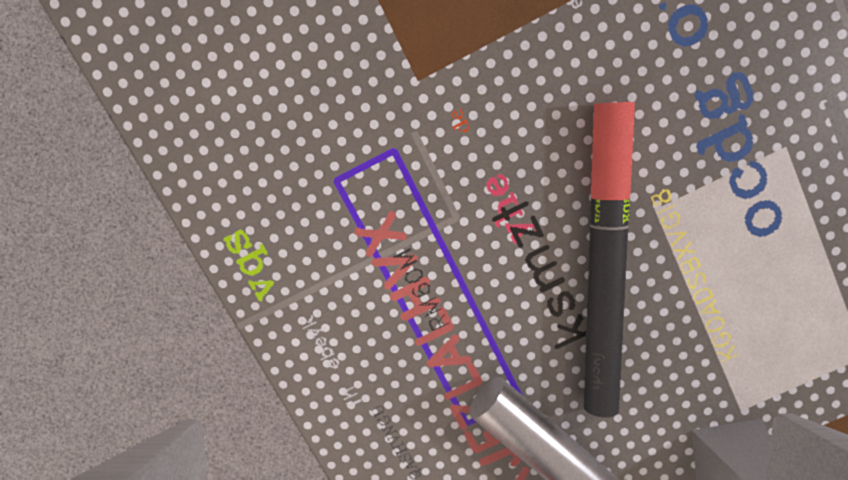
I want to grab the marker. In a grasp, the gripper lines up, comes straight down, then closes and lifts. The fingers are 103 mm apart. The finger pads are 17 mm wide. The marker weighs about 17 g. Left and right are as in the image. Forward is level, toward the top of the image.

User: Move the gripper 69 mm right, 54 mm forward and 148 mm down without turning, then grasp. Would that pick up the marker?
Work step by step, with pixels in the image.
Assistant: Open fingertips: [494, 141] and [735, 138]
Their height above the table: 7 mm
Way in: clear.
The fingers overlap it by 9 mm from their tips.
Width at the pads: 15 mm
Once gripped, the pads press on it head-on.
Weight: about 17 g
Center of mass: [607, 263], 55 mm horizontally from the middle of where it's gripped
The pads can hold that.
Answer: Yes
